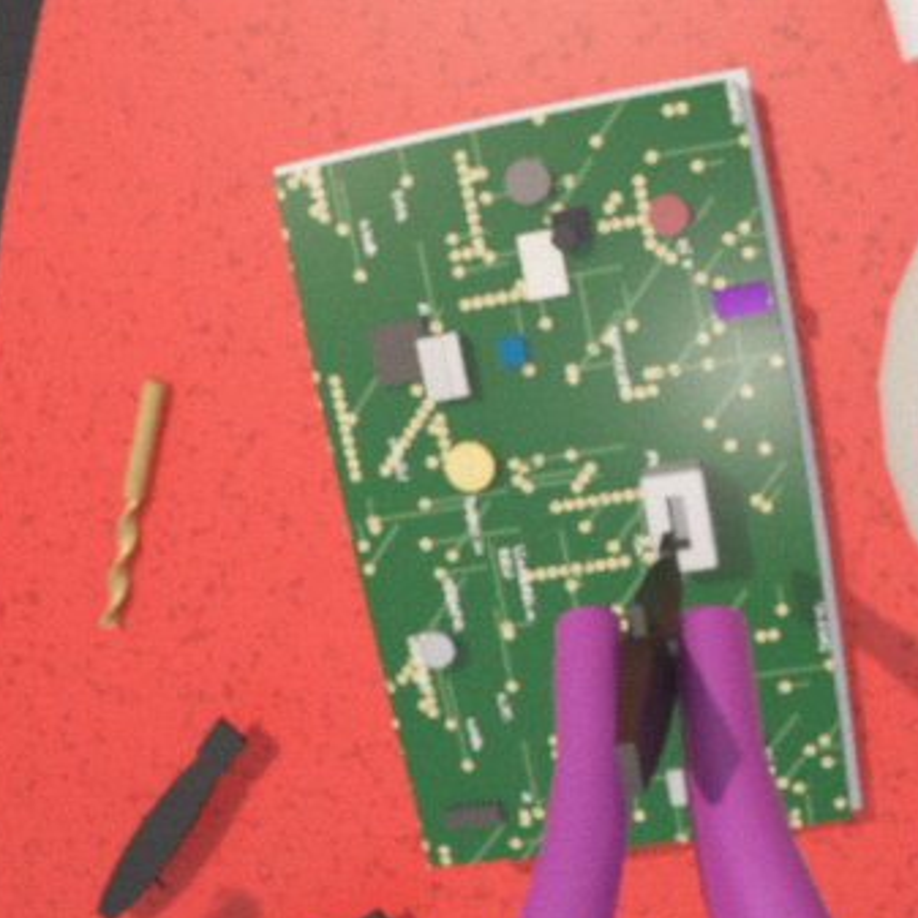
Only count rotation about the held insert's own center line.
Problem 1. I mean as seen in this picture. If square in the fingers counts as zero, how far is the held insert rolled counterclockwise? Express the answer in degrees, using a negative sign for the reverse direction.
11
